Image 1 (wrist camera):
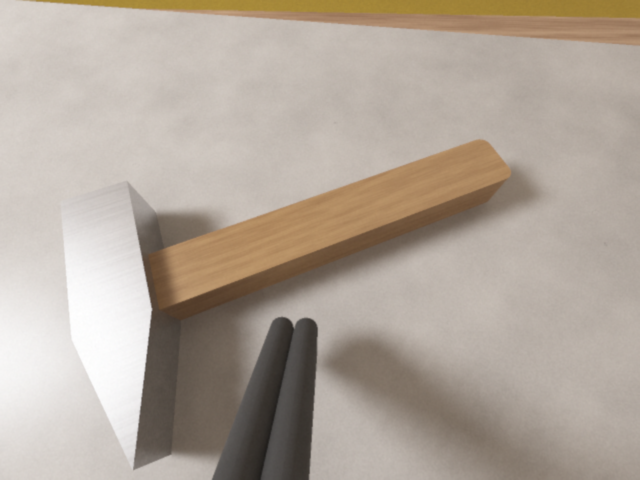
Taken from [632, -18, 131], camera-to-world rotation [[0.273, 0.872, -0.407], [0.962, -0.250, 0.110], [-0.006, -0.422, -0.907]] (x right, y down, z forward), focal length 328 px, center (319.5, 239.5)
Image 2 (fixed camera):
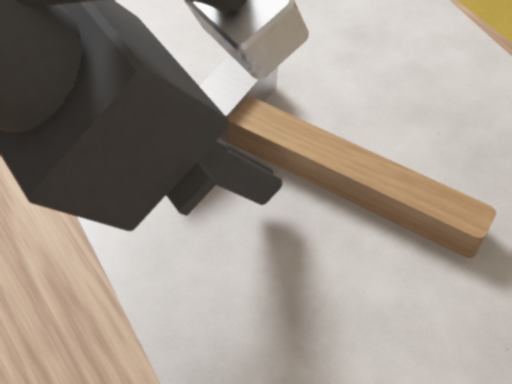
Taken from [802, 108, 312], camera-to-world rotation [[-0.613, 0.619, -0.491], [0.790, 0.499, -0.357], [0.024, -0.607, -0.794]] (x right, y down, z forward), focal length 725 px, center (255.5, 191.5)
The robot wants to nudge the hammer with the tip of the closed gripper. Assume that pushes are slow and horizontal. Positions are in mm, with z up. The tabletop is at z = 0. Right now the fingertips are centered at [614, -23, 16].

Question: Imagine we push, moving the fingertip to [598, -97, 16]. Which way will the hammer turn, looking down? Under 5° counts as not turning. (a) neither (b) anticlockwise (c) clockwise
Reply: c

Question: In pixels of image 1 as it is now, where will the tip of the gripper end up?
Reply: [66, 356]

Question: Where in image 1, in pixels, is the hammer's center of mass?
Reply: [148, 283]

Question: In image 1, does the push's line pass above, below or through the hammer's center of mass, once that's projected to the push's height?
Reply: Below it
